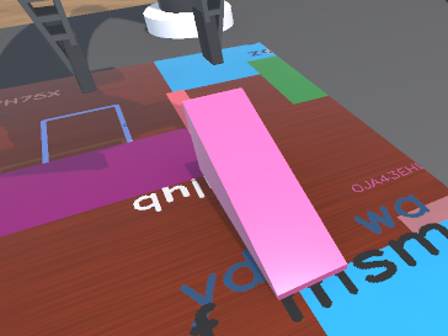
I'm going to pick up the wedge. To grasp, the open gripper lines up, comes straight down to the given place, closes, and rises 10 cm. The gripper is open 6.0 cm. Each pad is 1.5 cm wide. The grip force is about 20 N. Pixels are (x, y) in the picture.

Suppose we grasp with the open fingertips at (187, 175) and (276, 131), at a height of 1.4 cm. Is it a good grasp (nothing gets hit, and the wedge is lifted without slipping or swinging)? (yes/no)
yes
